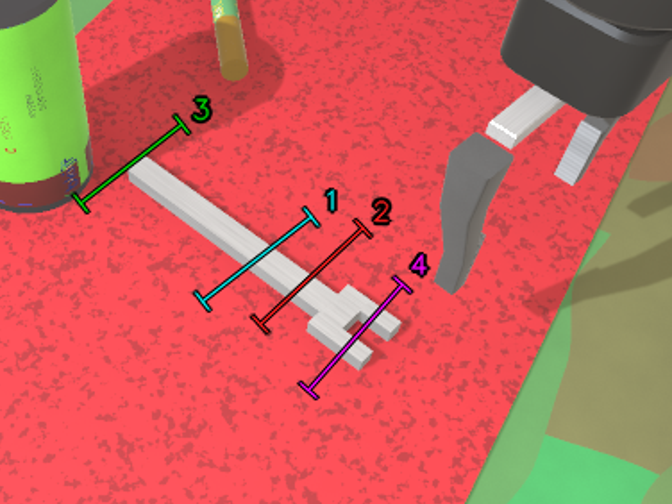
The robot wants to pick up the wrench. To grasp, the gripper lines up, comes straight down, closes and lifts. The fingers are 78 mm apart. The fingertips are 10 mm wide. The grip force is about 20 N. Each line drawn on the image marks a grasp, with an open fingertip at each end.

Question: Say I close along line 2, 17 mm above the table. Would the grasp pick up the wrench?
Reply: No
